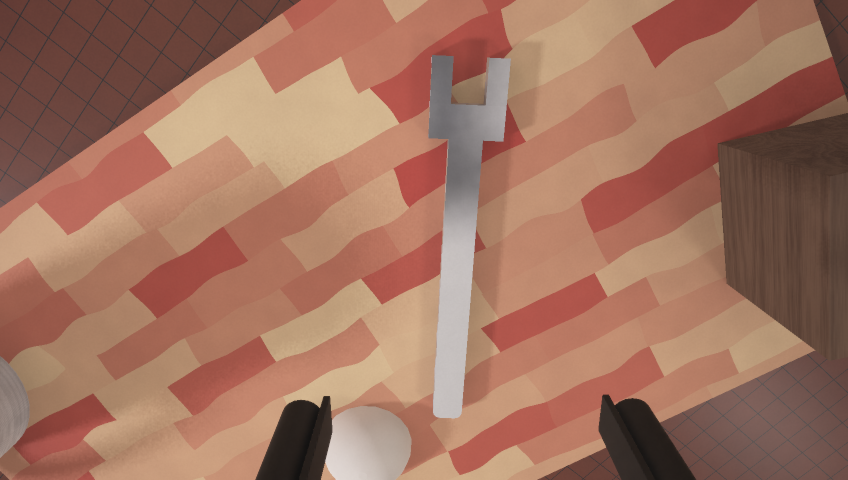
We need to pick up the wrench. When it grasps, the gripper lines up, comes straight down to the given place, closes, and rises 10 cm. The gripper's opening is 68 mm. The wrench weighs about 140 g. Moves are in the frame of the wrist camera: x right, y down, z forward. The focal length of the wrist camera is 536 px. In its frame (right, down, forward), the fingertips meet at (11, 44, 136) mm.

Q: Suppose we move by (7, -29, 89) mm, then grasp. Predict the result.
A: It's held firmly, and lifts cleanly.

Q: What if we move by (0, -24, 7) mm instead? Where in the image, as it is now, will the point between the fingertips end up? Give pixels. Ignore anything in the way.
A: (463, 315)
